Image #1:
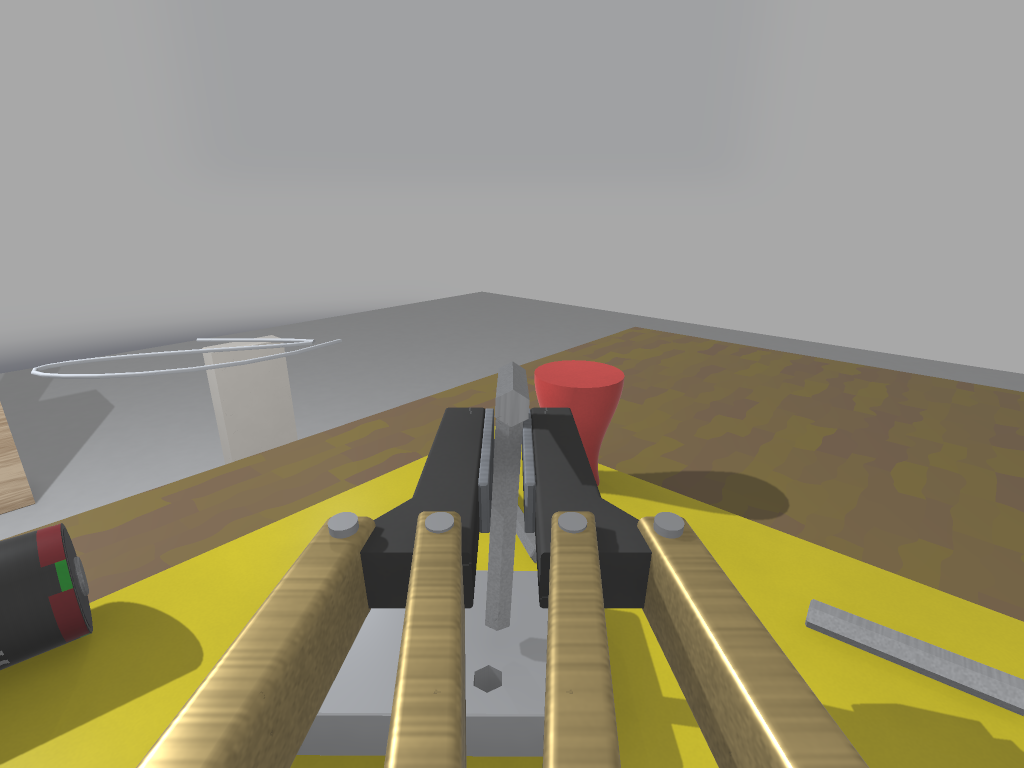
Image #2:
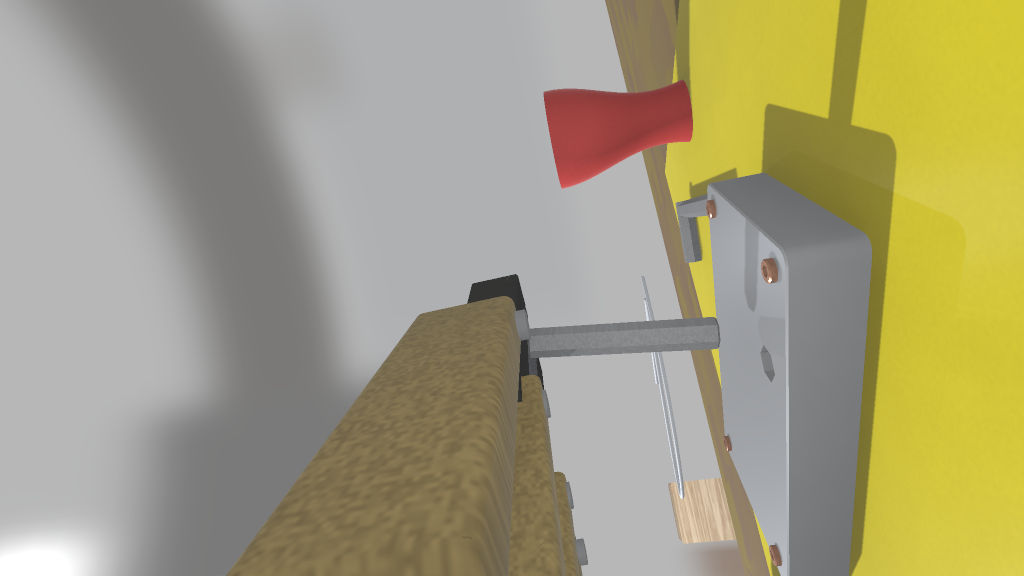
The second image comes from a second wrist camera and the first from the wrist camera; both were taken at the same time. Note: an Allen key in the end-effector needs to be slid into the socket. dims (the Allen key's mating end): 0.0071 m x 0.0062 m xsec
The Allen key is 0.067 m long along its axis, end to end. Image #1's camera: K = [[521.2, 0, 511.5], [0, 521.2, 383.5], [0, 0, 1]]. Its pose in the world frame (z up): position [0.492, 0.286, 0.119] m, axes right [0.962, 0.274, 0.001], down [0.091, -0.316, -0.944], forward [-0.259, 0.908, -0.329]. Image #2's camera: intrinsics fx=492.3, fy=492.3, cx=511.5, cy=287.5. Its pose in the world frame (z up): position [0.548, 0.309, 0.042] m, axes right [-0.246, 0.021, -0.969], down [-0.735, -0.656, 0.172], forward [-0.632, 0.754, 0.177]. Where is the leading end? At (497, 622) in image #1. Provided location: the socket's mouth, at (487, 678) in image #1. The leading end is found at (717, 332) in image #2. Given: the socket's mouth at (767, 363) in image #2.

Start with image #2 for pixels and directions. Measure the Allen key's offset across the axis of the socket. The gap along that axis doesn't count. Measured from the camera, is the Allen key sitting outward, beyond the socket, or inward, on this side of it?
Outward

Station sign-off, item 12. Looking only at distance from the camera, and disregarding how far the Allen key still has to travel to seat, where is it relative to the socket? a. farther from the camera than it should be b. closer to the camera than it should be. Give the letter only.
a

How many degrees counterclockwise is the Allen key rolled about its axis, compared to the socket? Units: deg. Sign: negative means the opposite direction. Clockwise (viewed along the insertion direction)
0

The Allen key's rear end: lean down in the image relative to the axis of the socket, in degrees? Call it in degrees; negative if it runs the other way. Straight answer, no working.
-6

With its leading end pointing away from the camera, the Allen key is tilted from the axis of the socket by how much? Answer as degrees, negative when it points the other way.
-2

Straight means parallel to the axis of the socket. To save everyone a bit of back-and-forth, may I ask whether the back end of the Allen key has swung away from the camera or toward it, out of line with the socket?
Away
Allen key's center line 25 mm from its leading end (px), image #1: (502, 533)
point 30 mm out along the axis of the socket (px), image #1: (485, 574)
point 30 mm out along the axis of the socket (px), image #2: (617, 384)
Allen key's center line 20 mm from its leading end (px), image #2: (625, 337)
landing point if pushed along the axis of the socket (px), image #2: (748, 328)
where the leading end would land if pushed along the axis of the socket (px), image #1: (497, 642)

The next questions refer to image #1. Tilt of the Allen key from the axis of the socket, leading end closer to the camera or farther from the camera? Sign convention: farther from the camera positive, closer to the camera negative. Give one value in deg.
-5

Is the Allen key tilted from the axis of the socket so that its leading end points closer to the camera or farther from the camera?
closer

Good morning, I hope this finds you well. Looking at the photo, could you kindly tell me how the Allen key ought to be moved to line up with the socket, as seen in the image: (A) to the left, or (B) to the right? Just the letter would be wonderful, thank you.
A
